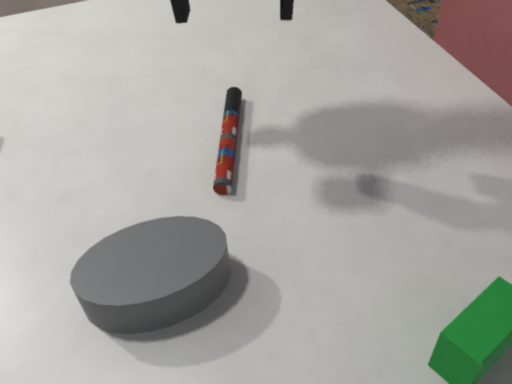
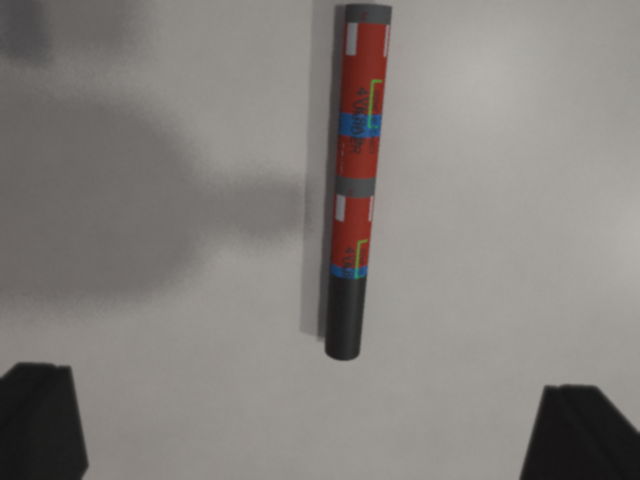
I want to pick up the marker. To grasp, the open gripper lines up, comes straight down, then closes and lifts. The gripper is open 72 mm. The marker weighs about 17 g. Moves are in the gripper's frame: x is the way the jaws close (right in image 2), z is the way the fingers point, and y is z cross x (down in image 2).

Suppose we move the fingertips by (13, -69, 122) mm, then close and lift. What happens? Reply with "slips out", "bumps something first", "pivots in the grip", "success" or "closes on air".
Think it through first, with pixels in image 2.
Open fingertips: (259, 6) and (467, 16)
Their height above the table: 7 mm
Way in: clear.
The fingers overlap it by 9 mm from their tips.
Width at the pads: 15 mm
Once gripped, the pads press on it head-on.
Weight: about 17 g
Center of mass: (353, 202), 66 mm horizontally from the middle of where it's gripped
The pads can hold that.
Answer: success

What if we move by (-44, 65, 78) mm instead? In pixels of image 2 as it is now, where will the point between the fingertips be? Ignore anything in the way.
(185, 403)

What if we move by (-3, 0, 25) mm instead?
(297, 337)

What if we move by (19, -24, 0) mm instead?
(445, 299)
